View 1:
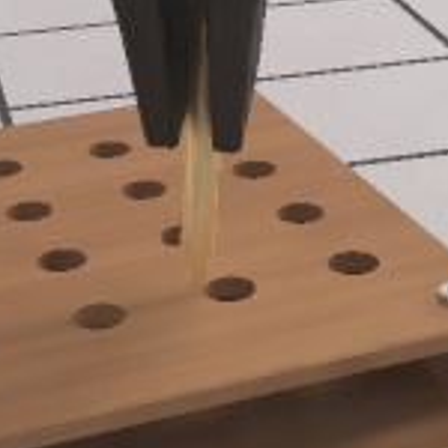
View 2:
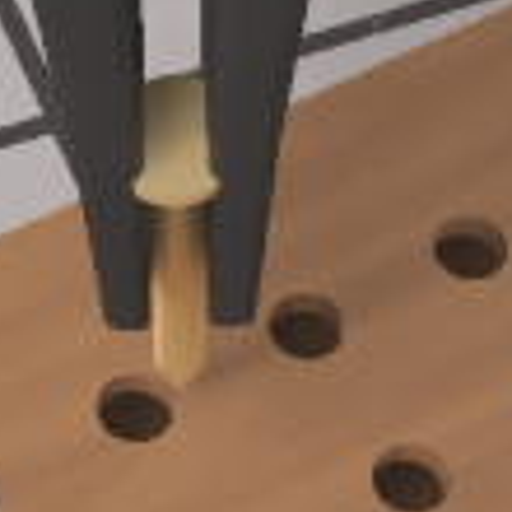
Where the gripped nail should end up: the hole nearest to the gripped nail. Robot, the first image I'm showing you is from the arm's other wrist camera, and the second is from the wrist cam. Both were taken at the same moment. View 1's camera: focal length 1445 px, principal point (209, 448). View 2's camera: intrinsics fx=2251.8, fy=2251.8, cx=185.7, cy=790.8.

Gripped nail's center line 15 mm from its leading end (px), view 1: (201, 155)
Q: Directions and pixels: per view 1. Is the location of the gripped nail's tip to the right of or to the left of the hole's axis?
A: Left
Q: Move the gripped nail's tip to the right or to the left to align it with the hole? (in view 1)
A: Right
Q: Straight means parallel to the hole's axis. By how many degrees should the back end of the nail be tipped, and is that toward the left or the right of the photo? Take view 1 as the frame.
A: 5°, toward the left.
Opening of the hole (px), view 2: (136, 407)
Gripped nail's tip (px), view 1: (195, 293)
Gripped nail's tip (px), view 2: (181, 386)
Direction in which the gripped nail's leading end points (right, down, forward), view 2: [0.01, 0.23, 0.97]
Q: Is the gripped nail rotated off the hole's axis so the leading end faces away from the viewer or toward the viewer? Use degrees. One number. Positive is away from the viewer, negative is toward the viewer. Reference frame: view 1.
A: -7
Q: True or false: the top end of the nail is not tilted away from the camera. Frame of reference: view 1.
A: False
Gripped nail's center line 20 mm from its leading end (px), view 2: (178, 259)
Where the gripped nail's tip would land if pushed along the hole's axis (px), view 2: (181, 387)
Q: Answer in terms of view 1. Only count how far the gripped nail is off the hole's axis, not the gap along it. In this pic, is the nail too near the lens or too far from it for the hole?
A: Too near
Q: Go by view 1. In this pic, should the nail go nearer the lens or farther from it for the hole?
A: Farther
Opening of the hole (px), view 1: (229, 289)
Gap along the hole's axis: 0.2 mm
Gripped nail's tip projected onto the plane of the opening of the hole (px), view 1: (195, 295)
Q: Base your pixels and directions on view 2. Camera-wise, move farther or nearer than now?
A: Nearer
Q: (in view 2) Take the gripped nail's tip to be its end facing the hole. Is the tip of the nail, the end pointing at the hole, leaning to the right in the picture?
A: Yes
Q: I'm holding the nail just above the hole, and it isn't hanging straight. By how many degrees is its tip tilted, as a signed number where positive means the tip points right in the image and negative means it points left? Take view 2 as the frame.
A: 3°
